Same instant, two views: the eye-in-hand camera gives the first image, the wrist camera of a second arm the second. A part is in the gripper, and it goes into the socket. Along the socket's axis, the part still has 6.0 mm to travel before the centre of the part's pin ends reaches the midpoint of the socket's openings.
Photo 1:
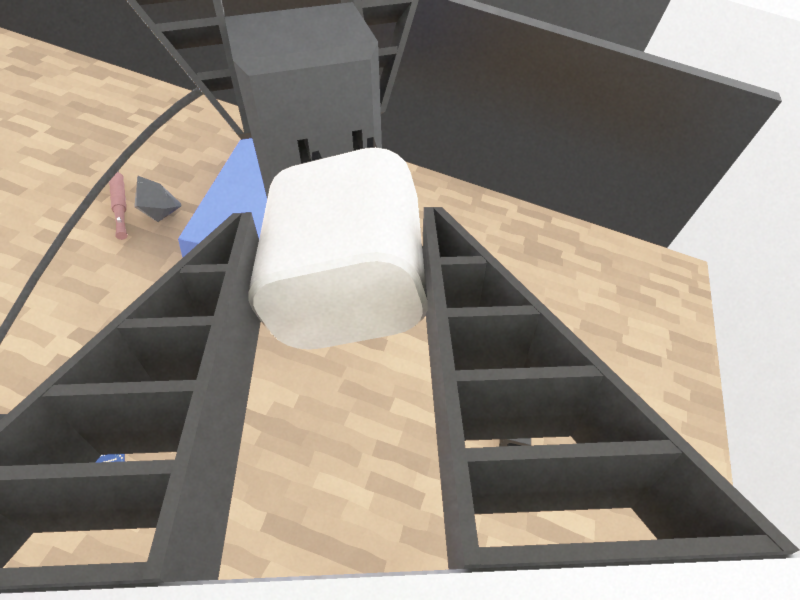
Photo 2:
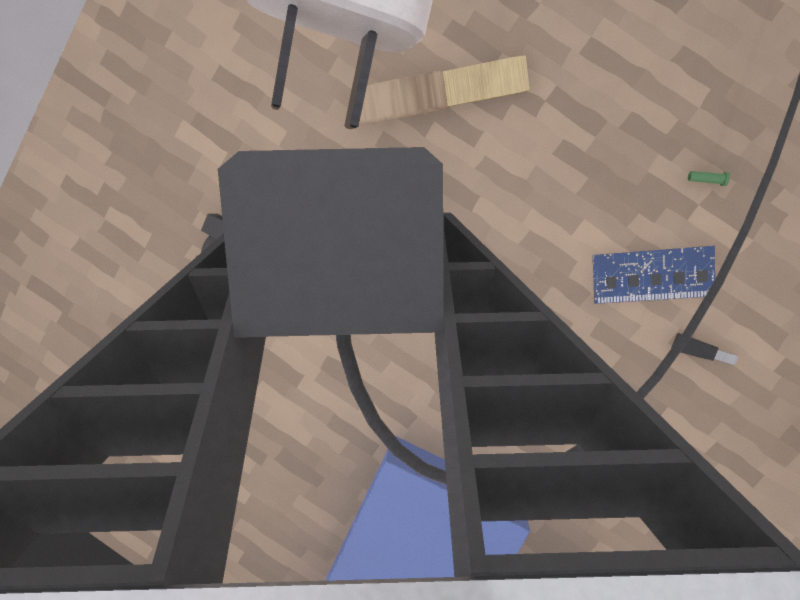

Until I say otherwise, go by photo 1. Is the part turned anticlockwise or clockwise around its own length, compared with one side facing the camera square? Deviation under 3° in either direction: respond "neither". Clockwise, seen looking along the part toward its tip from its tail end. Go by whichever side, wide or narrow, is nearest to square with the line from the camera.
anticlockwise
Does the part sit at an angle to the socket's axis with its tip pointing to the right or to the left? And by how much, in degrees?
14° right
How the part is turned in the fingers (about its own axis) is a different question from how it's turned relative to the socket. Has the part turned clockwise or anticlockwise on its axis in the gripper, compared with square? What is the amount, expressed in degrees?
14° anticlockwise
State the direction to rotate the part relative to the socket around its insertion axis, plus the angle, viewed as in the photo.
clockwise, 14°
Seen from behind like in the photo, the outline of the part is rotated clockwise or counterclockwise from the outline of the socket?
counterclockwise
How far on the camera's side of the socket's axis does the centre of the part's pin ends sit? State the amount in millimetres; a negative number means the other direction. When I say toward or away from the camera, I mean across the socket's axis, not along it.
1
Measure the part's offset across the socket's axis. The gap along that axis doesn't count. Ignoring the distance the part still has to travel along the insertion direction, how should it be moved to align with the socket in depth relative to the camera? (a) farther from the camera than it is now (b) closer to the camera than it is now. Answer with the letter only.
a
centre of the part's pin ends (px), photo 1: (347, 155)
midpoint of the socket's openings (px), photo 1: (331, 148)
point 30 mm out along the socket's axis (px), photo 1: (362, 229)
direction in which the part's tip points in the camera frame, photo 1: [-0.04, -0.75, 0.66]
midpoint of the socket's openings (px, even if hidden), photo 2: (331, 155)
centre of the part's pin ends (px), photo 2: (313, 118)
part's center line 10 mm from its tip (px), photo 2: (325, 55)
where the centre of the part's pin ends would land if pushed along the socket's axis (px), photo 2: (315, 155)
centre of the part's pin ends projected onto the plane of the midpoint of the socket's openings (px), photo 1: (341, 141)
